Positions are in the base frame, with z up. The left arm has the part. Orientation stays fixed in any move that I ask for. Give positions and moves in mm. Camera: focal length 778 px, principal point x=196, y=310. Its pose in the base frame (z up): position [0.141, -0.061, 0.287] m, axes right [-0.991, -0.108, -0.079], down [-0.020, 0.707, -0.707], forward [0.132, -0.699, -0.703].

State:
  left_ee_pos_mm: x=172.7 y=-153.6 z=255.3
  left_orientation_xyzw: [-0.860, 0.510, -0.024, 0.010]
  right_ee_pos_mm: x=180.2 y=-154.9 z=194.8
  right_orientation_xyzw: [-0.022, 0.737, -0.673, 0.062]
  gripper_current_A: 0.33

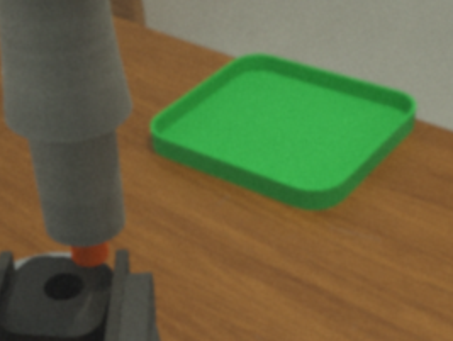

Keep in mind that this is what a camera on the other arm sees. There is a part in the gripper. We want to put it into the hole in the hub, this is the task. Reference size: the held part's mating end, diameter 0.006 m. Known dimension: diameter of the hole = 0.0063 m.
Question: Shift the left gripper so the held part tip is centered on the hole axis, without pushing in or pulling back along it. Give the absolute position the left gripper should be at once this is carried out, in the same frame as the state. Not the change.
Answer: x=175.6 y=-147.1 z=255.5
